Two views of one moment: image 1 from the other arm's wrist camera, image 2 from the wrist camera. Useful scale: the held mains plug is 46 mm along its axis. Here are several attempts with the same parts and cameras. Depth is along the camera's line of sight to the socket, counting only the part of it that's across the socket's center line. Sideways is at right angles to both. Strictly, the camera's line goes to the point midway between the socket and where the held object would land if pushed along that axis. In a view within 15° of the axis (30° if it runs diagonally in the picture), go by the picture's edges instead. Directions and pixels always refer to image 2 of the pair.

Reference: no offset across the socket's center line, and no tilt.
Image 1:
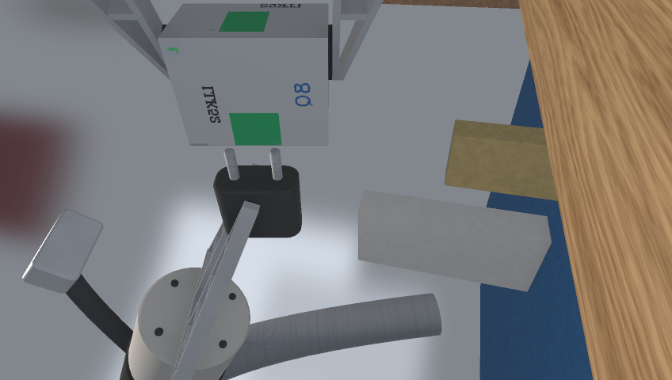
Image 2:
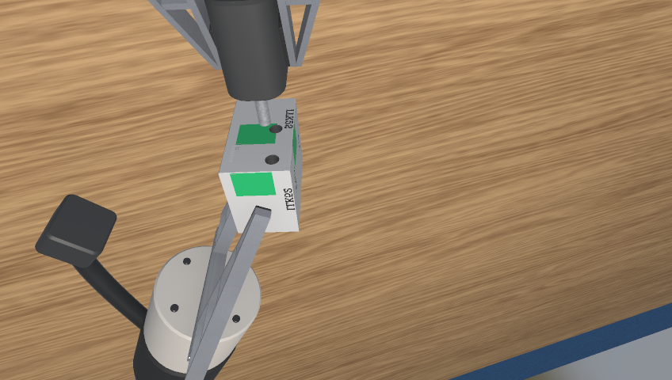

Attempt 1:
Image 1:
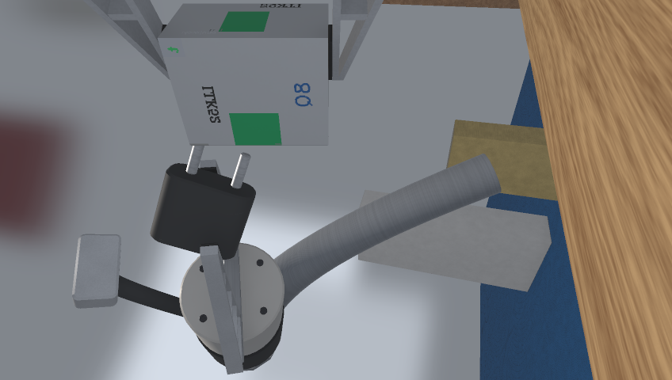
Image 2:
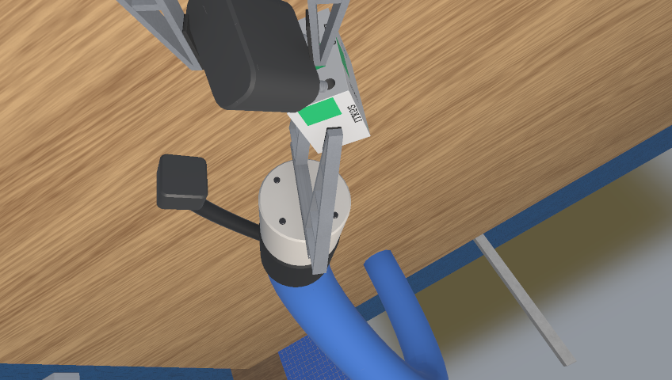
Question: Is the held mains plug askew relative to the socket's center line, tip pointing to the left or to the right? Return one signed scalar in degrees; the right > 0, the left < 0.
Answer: 28
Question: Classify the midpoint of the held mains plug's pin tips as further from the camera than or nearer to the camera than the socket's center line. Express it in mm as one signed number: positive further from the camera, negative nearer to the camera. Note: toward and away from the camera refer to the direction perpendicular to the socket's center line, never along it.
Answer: -10.8
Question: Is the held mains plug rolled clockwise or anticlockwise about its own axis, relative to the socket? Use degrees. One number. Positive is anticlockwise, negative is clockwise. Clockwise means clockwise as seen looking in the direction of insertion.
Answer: 0
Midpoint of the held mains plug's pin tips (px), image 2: [315, 63]
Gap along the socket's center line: 15.3 mm

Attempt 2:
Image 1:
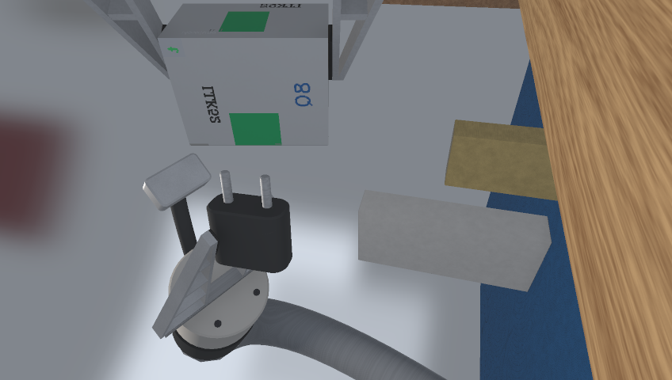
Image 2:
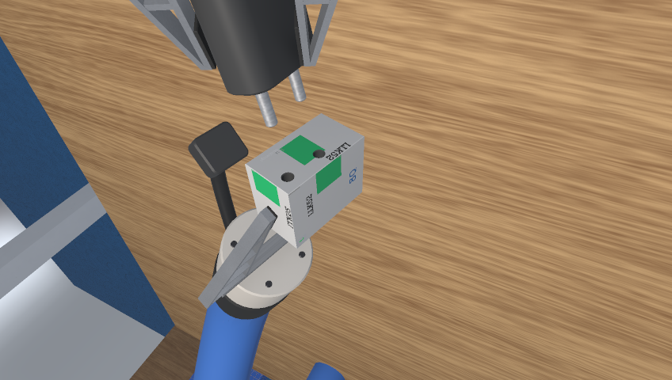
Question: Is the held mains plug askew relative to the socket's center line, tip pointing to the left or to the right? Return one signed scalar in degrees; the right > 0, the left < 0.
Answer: 10
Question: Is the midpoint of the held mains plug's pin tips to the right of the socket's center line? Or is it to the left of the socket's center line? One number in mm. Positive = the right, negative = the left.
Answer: -3.8
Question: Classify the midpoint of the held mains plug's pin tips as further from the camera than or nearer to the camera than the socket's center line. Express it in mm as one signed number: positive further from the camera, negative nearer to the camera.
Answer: -3.1
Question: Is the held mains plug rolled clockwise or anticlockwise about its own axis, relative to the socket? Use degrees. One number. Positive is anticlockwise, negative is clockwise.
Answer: 14
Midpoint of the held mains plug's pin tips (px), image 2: [287, 111]
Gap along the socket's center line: 30.6 mm
